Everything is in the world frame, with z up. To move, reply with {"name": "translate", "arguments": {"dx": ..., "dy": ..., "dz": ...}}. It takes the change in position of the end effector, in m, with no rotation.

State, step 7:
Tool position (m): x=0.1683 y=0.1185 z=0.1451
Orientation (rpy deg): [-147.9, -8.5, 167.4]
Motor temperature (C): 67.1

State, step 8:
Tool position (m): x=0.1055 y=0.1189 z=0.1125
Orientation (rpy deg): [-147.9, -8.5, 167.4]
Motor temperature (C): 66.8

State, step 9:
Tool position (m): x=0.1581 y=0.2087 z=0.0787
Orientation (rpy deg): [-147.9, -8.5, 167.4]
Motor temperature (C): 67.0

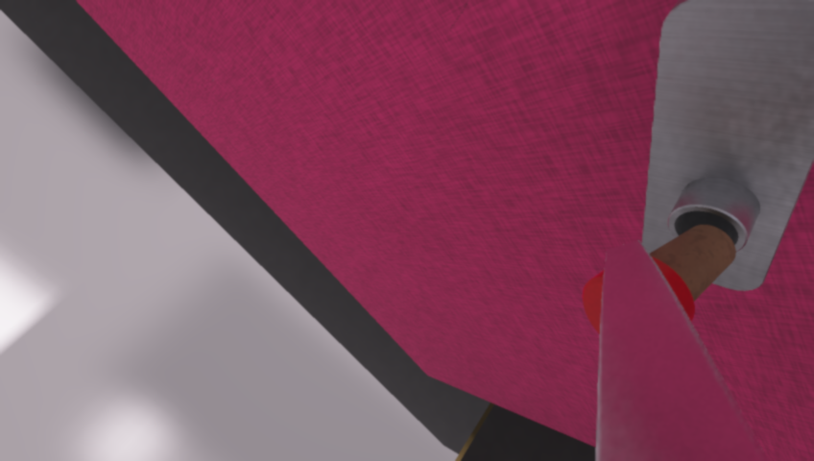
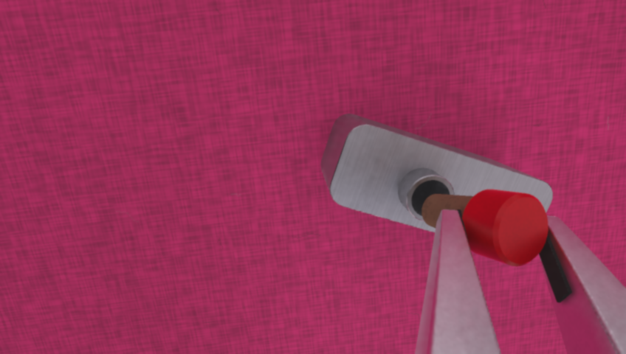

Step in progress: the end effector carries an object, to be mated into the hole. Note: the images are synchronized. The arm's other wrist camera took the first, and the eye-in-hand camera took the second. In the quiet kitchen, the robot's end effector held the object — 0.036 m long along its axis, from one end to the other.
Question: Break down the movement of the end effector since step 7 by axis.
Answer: x=-0.0102 y=0.0902 z=-0.0664
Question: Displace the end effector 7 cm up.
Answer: {"name": "translate", "arguments": {"dx": 0.0000, "dy": 0.0000, "dz": 0.0700}}
